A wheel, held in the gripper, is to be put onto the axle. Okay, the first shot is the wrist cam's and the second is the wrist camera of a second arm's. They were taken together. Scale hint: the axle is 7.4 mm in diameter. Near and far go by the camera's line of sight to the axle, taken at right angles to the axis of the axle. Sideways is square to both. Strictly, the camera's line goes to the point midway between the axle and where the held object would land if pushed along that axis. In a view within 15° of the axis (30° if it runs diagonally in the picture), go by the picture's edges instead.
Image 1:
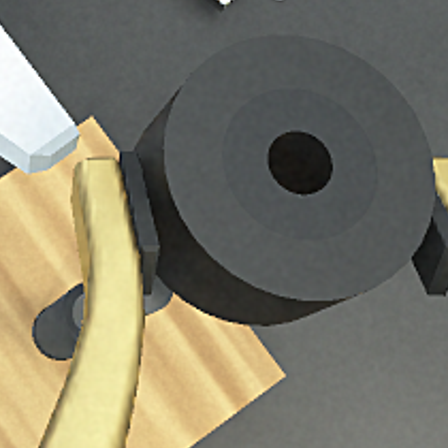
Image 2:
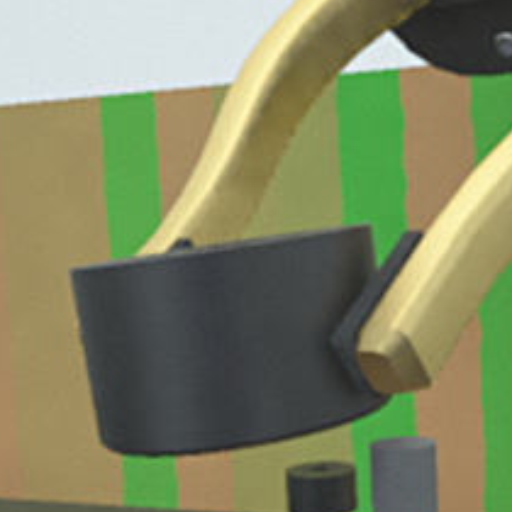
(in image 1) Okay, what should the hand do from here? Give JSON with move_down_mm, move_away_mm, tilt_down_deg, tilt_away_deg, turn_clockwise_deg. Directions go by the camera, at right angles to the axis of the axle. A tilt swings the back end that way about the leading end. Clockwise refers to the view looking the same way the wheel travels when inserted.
{"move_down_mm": 2.4, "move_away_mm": -16.1, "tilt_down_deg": 2, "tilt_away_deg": -6, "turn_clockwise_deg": 0}
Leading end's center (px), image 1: [244, 203]
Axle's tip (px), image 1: [146, 284]
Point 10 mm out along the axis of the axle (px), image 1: [161, 275]
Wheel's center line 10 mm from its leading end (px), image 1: [272, 183]
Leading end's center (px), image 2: [251, 419]
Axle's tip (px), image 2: [402, 442]
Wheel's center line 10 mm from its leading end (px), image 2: [236, 328]
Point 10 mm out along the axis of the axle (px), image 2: [398, 352]
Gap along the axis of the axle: 3 mm
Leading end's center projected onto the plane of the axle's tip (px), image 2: [252, 450]
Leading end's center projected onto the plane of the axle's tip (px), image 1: [237, 208]
